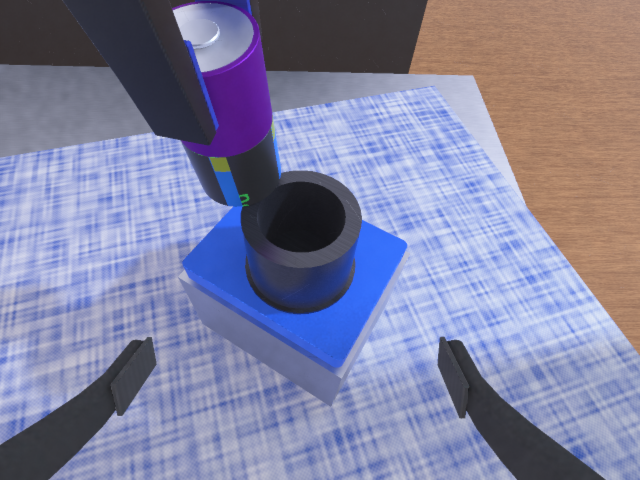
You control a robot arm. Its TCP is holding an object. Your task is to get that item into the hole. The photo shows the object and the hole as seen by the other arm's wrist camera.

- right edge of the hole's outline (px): (345, 211)
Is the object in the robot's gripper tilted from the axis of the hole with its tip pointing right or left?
right
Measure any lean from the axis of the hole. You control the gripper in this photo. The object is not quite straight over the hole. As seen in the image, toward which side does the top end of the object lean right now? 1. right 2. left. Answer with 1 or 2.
2
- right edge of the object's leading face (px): (281, 168)
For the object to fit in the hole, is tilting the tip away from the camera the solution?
No
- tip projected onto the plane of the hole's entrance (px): (241, 176)
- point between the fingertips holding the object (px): (213, 82)
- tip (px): (241, 173)
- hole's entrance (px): (301, 214)
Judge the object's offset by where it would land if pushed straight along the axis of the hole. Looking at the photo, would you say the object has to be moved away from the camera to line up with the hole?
No
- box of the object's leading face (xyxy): [200, 142, 281, 207]
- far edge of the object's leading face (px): (239, 142)
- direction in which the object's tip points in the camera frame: [0.02, 0.47, 0.88]
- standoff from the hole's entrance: 1.9 mm
